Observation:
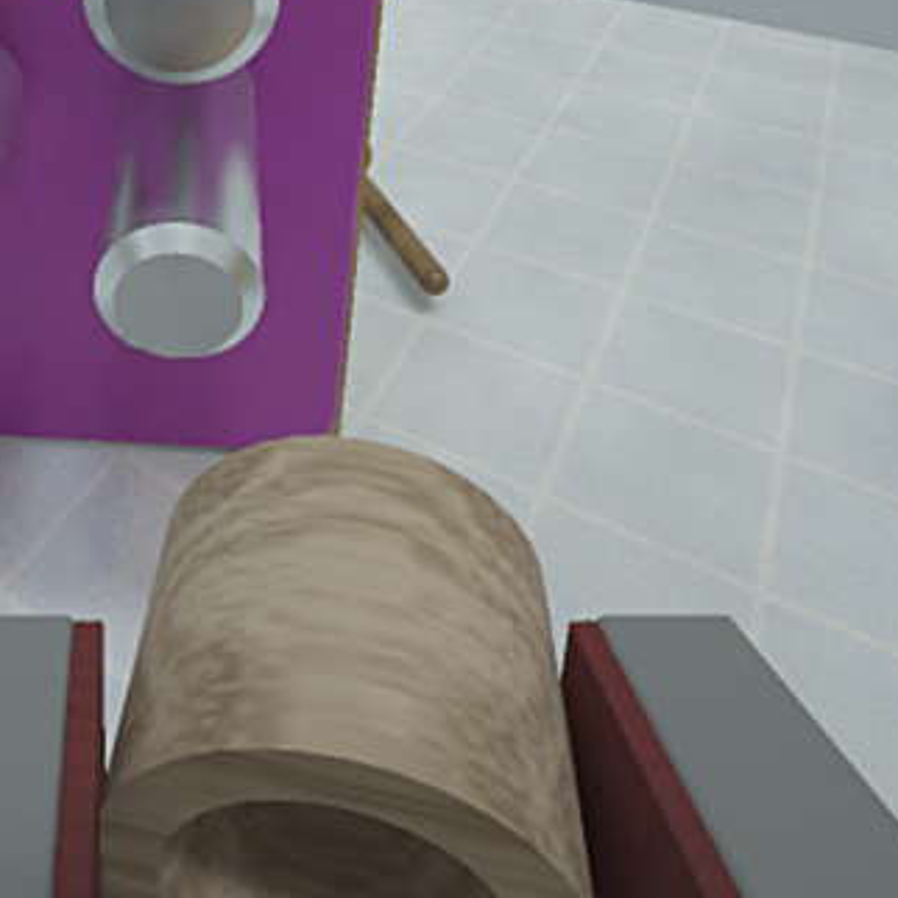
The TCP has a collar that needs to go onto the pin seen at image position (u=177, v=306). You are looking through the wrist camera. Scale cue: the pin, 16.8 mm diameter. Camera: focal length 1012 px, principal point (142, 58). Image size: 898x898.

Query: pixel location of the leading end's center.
(347, 576)

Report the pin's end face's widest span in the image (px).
131

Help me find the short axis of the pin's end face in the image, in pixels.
103

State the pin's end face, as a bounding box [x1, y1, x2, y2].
[112, 253, 243, 357]

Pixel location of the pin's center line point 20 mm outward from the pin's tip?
(166, 470)

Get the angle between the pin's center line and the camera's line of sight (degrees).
39

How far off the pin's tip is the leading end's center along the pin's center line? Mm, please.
27.6 mm

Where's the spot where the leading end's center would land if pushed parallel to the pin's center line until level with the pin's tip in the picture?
(317, 323)

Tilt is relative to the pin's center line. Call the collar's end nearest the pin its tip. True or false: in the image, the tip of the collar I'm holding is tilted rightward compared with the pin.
True

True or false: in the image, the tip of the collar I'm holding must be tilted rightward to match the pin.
False

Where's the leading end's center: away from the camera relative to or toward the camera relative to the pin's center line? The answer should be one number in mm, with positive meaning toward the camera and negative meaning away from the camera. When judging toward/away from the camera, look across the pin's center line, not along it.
-2.0

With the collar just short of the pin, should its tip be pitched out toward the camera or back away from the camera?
Out toward the camera

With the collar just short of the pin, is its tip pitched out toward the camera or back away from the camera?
Back away from the camera

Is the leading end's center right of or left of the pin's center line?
Right

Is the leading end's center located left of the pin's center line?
No

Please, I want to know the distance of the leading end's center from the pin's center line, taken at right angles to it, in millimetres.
13.7
